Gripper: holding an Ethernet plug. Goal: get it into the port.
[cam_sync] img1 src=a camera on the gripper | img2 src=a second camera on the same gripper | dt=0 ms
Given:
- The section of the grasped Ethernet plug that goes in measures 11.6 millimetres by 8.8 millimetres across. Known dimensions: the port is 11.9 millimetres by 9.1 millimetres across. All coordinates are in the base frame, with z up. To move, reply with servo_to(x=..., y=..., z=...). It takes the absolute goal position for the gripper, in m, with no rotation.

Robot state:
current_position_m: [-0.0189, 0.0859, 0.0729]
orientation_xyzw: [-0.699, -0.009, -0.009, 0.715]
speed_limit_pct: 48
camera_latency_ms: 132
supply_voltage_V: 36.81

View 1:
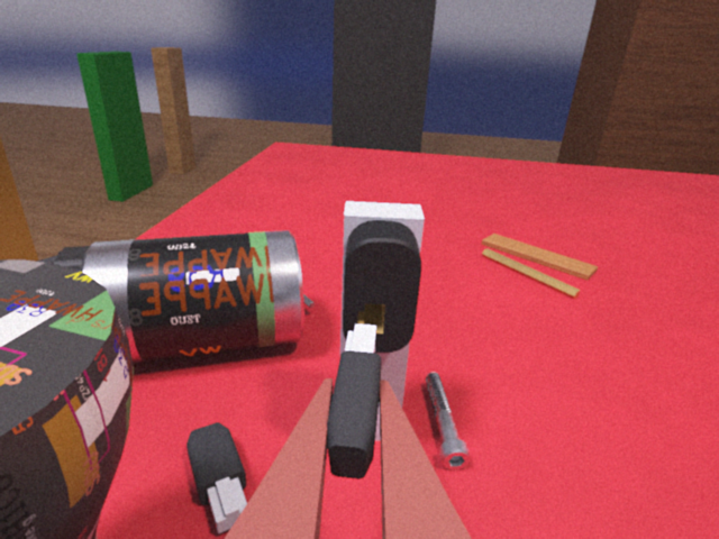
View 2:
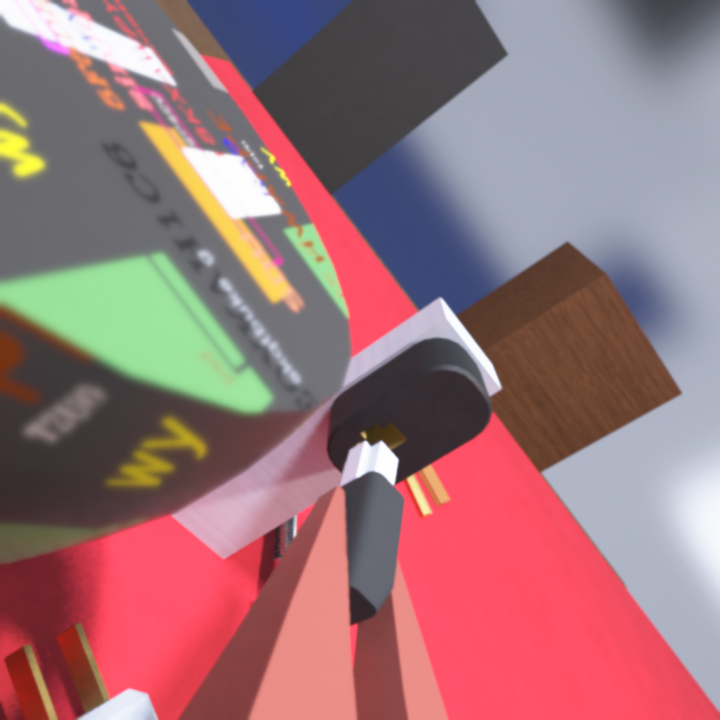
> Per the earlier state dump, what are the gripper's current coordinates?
[-0.0189, 0.0859, 0.0729]
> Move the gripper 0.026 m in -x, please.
servo_to(x=-0.0449, y=0.0859, z=0.0729)
